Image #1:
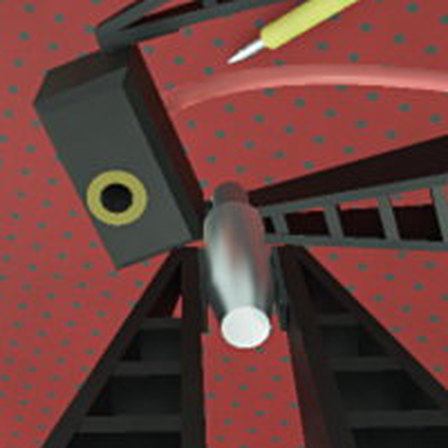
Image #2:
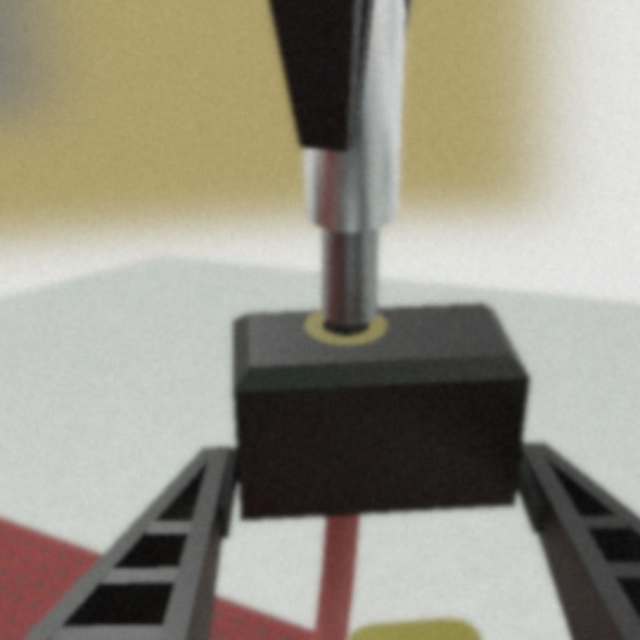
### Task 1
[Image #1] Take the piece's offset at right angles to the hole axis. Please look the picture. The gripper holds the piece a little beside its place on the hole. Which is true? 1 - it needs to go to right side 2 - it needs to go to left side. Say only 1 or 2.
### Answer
2

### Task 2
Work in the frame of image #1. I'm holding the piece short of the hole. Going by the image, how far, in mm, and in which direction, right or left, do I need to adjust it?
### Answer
18.2 mm, left

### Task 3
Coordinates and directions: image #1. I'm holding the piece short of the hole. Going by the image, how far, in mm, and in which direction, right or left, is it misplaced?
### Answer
18.2 mm, right

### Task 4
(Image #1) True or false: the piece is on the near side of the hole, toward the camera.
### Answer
True

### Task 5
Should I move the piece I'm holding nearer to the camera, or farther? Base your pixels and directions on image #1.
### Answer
I should move it farther.

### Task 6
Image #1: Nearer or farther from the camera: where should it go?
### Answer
farther
